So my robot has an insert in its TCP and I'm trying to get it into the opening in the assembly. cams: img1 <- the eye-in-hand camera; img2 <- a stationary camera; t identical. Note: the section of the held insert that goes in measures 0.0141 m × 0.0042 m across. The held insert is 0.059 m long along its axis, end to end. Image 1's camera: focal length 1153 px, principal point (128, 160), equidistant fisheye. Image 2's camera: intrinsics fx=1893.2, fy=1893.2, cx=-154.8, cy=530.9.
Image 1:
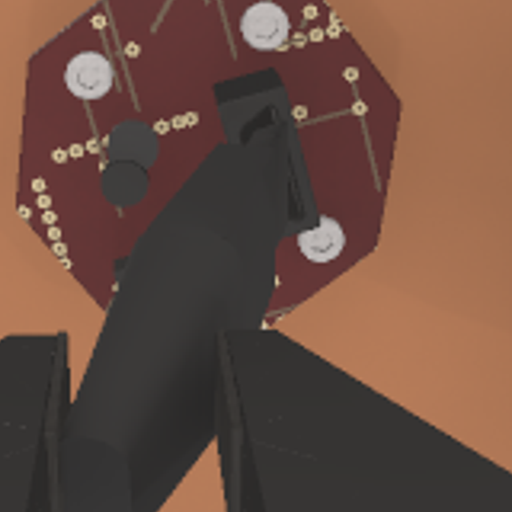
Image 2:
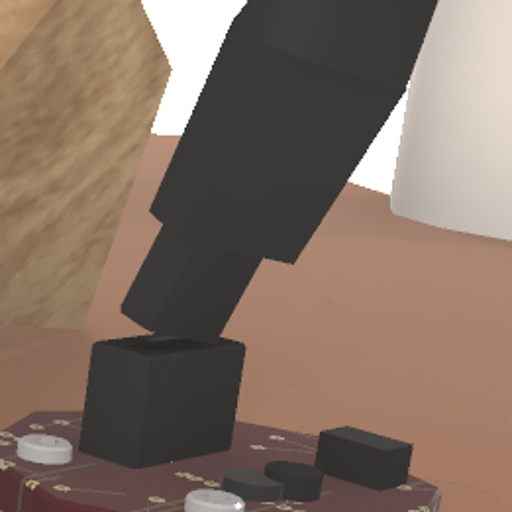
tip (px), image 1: (271, 171)
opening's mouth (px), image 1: (270, 168)
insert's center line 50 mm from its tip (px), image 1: (132, 429)
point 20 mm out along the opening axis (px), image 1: (288, 220)
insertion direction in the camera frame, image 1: [0.03, -0.26, 0.96]
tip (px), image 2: (173, 328)
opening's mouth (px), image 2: (170, 342)
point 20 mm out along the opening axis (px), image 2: (196, 164)
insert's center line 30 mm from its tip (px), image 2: (303, 87)
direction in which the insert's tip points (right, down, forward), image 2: [-0.38, 0.80, 0.46]
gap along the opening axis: 2 mm
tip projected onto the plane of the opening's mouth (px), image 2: (171, 342)
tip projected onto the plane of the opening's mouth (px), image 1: (270, 167)
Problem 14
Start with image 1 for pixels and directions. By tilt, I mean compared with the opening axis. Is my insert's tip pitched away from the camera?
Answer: No.
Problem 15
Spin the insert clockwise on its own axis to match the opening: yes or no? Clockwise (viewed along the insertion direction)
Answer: no
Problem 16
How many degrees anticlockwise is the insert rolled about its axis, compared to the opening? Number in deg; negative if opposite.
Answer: -15
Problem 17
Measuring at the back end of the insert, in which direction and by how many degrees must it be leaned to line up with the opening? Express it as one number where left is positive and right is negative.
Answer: -21°
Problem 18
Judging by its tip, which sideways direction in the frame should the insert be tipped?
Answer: Left
